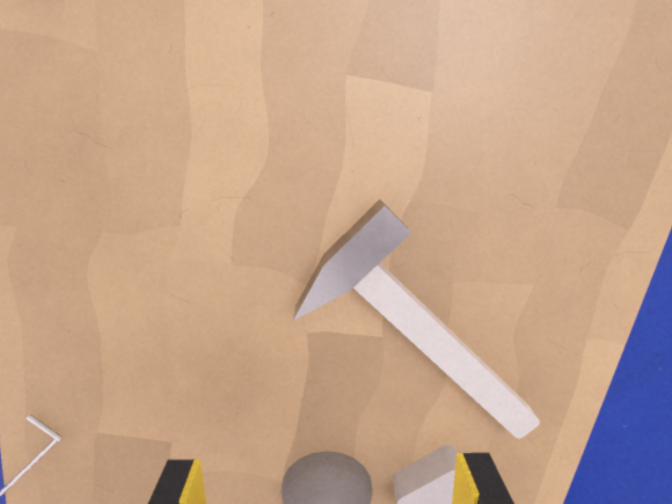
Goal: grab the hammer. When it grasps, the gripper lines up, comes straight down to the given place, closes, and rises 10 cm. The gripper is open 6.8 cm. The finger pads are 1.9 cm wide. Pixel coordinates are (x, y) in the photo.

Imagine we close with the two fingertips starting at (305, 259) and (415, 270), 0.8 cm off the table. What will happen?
It's held firmly, and lifts cleanly.
